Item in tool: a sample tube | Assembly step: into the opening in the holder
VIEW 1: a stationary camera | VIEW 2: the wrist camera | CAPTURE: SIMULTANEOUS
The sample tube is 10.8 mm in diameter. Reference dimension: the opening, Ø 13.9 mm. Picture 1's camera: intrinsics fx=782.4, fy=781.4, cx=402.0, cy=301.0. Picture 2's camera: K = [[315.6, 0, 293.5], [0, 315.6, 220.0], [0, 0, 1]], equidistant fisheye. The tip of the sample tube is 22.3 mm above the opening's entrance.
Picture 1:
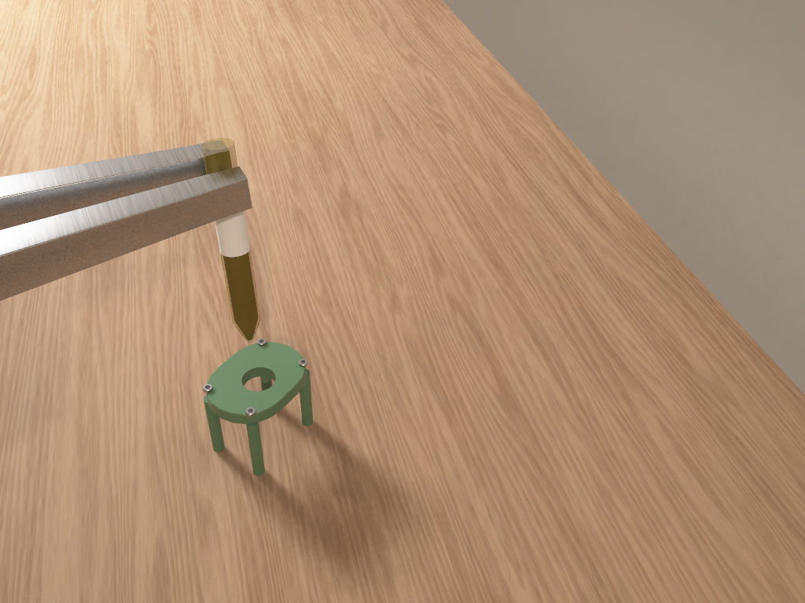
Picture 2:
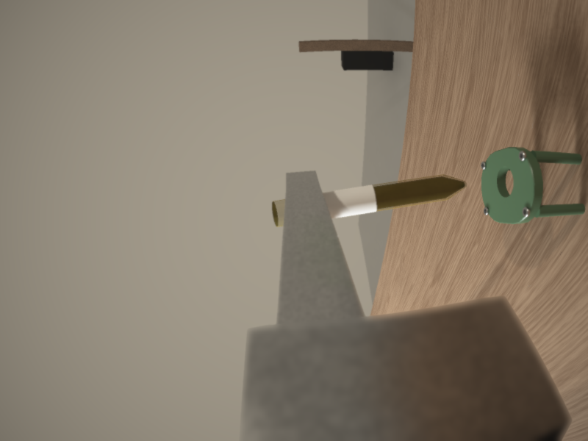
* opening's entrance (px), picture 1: (258, 379)
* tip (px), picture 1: (249, 340)
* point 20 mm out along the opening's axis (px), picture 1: (254, 343)
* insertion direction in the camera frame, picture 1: [-0.03, 0.77, 0.64]
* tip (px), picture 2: (465, 184)
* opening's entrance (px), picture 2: (504, 181)
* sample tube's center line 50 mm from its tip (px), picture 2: (351, 201)
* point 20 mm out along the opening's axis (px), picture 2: (468, 182)
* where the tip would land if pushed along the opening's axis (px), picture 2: (506, 183)
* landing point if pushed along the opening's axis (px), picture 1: (255, 380)

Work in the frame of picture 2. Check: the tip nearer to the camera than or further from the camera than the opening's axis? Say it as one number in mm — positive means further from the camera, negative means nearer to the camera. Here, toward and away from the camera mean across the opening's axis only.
-1

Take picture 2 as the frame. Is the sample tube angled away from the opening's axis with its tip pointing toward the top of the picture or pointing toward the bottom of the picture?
up

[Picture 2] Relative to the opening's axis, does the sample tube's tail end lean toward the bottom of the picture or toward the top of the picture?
down

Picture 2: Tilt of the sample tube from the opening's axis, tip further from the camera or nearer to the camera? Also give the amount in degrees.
nearer, 4°

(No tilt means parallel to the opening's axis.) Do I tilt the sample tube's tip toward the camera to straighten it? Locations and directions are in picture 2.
No.
